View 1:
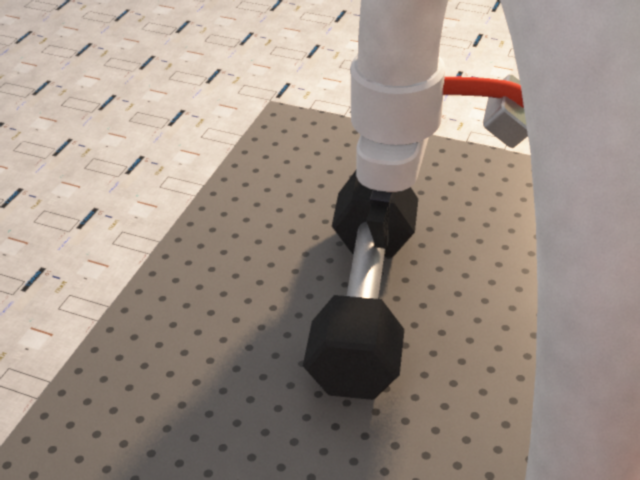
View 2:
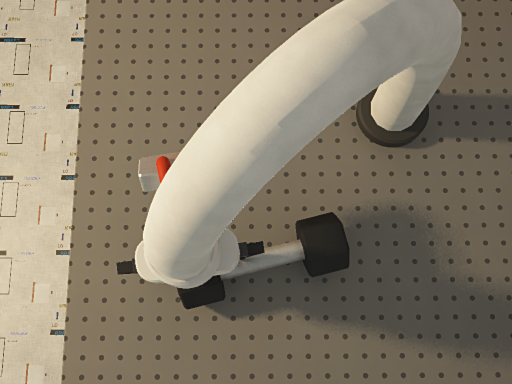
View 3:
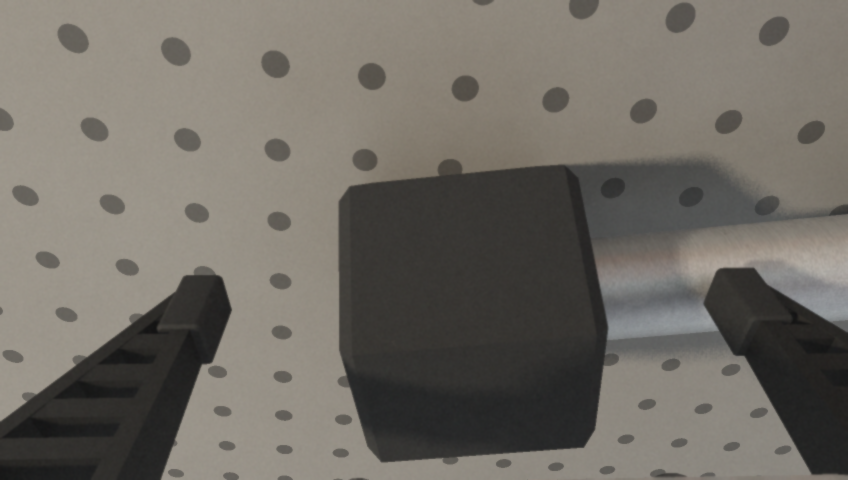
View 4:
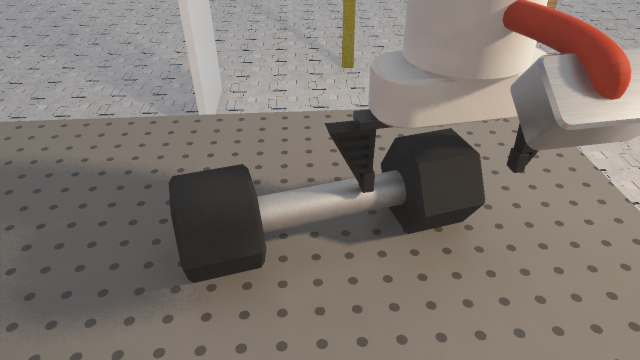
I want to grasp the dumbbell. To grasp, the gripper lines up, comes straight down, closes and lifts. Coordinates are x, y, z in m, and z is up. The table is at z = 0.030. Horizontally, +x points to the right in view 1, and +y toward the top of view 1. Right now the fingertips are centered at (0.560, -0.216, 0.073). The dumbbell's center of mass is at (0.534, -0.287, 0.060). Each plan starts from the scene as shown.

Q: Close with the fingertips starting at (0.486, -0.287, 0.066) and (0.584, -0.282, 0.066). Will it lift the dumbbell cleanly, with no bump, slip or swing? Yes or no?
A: No

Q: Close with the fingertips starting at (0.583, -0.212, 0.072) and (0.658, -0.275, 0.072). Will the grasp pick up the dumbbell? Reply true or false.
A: false

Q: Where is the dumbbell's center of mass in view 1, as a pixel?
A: (365, 274)

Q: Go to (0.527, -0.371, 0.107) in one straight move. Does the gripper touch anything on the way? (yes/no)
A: yes
